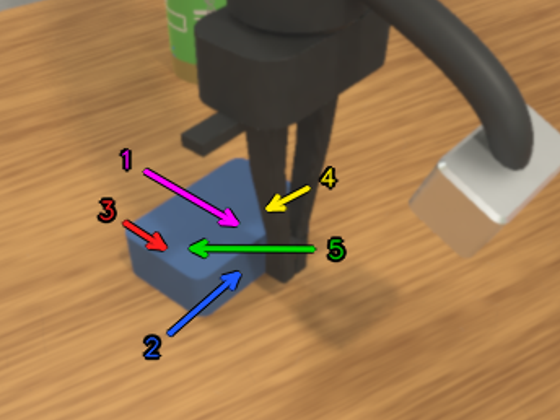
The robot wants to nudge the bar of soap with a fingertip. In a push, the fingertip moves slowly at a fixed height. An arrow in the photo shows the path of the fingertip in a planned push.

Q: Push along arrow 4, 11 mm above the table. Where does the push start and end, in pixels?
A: From (307, 188) to (269, 208)

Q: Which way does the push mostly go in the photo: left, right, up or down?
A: left

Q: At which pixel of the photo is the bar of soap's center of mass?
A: (221, 232)

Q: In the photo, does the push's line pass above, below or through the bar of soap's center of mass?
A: Through it

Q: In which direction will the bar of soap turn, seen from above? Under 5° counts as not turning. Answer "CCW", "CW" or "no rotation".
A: no rotation
